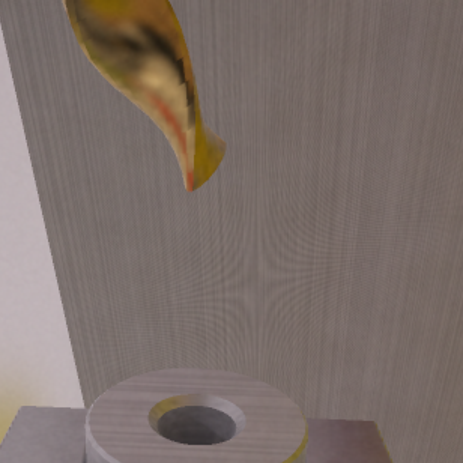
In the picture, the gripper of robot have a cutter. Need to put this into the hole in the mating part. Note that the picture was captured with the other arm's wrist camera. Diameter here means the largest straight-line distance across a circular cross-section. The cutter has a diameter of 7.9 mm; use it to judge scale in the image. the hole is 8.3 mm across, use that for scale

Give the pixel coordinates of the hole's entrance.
(196, 418)
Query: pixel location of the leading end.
(205, 165)
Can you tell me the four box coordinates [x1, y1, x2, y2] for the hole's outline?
[156, 398, 236, 440]
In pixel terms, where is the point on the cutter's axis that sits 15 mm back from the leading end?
(115, 9)
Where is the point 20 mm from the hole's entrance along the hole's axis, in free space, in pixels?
(205, 228)
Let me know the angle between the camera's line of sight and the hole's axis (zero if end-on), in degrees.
59°
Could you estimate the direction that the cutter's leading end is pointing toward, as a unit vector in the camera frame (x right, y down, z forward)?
[0.50, 0.64, 0.58]
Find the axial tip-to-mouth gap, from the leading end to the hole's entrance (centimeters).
2.48 cm
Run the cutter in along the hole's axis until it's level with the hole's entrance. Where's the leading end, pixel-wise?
(195, 402)
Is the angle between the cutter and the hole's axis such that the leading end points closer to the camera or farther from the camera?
farther
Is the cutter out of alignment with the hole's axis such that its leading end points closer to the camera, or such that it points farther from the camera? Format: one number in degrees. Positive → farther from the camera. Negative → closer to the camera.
+11
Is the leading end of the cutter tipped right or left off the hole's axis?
right
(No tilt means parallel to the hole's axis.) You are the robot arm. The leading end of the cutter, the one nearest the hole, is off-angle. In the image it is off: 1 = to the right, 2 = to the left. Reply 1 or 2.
1
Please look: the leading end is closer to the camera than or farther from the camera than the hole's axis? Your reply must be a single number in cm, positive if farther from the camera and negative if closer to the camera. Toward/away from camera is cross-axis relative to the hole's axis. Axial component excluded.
+0.32
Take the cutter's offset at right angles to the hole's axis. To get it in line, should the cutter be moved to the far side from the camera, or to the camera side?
To the camera side, 3.2 mm.
